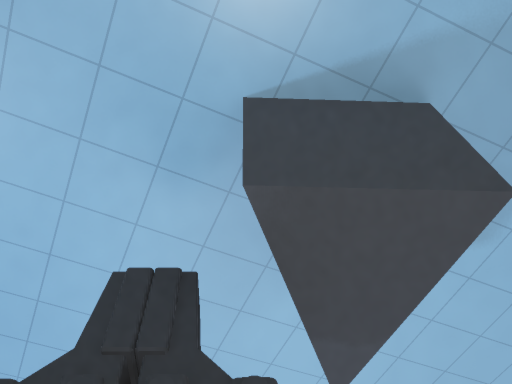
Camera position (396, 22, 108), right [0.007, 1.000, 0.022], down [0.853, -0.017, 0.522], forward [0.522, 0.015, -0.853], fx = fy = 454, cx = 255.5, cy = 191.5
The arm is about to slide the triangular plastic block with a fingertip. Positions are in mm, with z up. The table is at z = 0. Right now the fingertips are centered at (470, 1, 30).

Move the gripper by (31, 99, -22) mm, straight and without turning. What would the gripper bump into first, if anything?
The triangular plastic block

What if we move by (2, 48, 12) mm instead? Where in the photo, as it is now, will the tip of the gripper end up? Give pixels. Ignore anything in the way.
(378, 337)

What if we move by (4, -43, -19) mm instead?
(11, 256)
